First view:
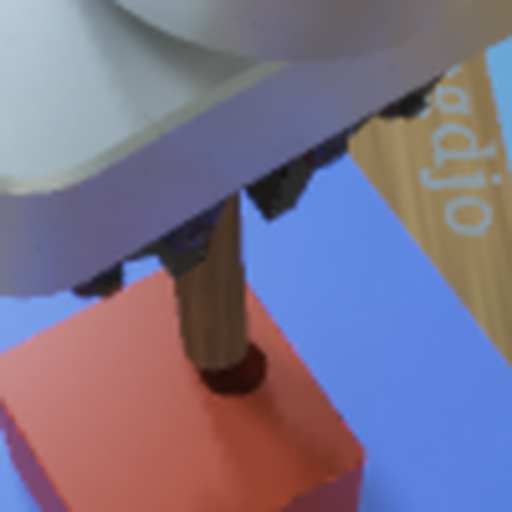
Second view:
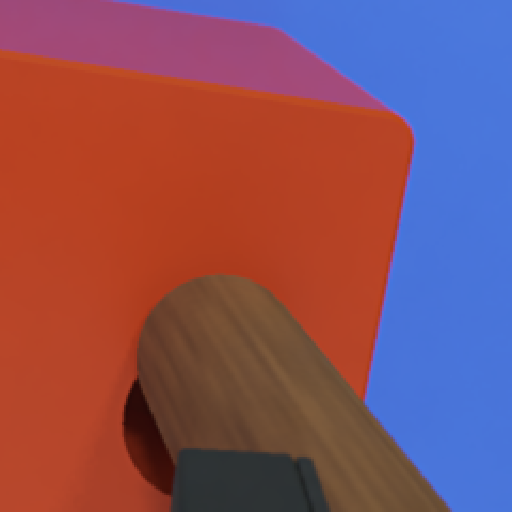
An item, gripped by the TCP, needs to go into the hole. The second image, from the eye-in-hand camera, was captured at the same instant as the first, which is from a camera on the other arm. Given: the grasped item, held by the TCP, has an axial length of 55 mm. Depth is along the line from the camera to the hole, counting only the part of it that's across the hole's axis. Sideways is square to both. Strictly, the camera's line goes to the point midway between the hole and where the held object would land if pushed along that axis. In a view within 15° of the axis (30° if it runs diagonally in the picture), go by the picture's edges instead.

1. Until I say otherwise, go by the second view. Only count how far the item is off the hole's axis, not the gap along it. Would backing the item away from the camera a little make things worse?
No

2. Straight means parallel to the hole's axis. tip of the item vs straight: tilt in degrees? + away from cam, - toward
+2°

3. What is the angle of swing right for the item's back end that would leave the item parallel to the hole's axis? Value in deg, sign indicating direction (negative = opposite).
-2

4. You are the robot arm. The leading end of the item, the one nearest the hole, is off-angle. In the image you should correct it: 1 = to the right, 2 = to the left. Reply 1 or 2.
1
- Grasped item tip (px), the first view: (214, 341)
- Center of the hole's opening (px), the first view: (232, 366)
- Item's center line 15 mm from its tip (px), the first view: (210, 296)
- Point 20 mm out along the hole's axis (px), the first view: (231, 311)
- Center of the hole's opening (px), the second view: (207, 421)
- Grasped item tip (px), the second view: (218, 356)
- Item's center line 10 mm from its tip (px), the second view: (247, 404)
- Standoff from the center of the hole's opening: 1.4 mm
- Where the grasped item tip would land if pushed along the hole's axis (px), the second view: (215, 349)
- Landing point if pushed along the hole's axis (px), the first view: (215, 345)
